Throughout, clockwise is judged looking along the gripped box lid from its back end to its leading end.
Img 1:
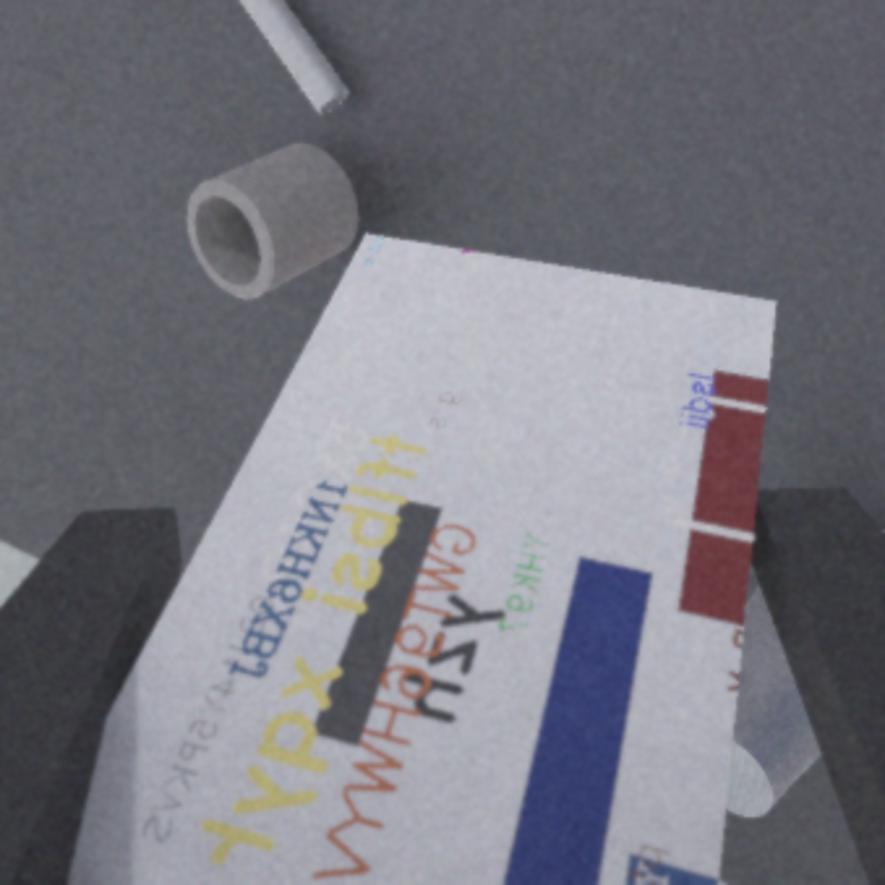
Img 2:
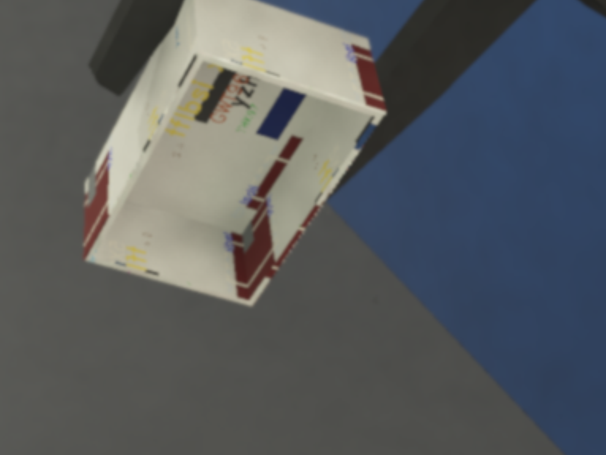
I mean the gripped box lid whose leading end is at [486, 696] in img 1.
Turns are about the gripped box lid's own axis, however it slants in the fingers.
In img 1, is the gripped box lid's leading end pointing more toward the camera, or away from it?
away
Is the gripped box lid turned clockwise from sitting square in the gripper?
yes
